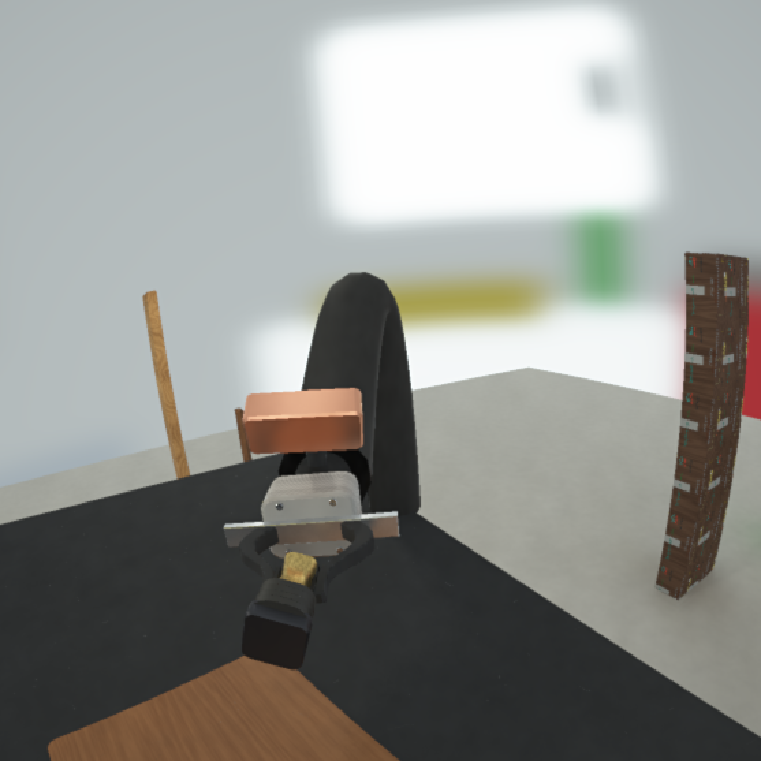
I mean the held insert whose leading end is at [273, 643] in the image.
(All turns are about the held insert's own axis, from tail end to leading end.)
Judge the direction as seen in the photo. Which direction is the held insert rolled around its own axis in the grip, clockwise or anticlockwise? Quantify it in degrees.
19 degrees clockwise
